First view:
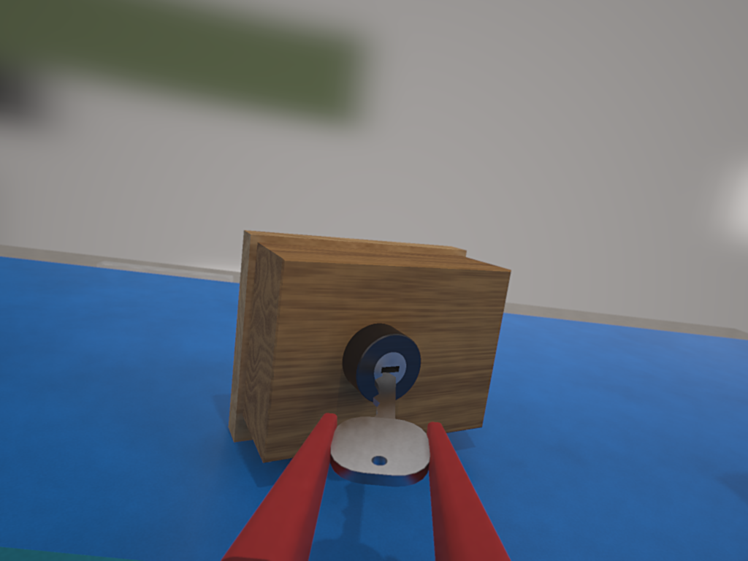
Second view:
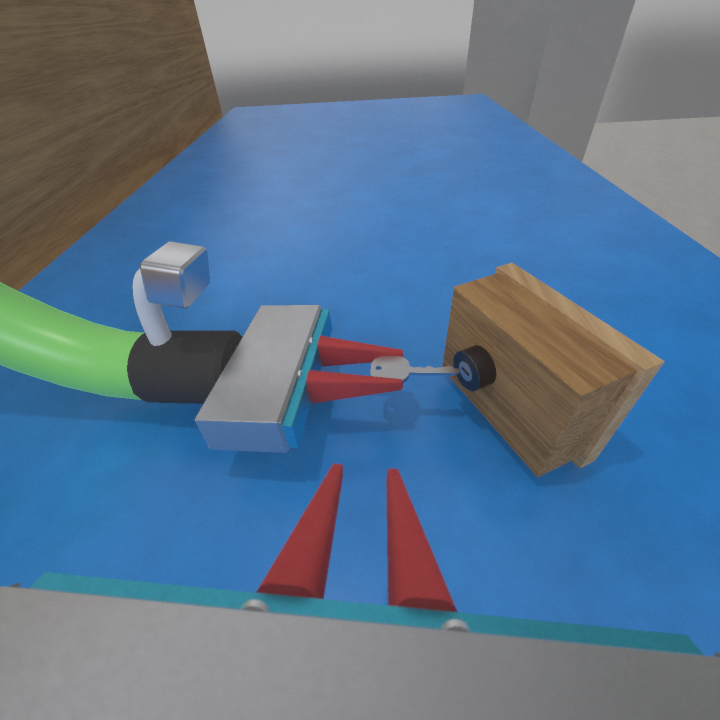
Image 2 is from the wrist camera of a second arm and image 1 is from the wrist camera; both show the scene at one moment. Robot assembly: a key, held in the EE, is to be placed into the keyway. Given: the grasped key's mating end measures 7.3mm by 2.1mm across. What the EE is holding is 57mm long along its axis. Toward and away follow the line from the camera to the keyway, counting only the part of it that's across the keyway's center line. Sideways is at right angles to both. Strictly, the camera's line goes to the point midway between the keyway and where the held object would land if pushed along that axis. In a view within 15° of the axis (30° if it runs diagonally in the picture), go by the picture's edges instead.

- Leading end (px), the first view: [385, 375]
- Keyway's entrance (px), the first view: [390, 369]
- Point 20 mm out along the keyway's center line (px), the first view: [420, 393]
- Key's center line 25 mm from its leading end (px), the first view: [383, 410]
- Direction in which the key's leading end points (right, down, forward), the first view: [0.05, -0.22, 0.97]
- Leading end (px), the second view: [459, 370]
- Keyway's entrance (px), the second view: [465, 371]
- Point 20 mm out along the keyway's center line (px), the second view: [438, 381]
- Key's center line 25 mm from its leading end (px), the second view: [420, 370]
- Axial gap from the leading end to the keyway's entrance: 2.2 mm
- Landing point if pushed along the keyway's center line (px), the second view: [462, 369]
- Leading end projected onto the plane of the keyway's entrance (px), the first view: [382, 372]
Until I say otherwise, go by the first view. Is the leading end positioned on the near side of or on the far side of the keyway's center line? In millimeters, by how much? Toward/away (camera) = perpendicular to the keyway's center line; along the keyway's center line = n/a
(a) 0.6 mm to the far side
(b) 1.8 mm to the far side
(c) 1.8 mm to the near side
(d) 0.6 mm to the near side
c
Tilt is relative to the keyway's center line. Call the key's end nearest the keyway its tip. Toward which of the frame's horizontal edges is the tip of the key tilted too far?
Toward the top edge
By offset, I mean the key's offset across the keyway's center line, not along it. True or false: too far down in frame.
True
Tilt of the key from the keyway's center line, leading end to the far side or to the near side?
Far side
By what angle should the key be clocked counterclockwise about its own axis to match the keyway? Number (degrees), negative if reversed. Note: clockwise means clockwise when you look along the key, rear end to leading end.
-5
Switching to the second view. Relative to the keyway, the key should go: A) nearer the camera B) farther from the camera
A
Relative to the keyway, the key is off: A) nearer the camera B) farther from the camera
B
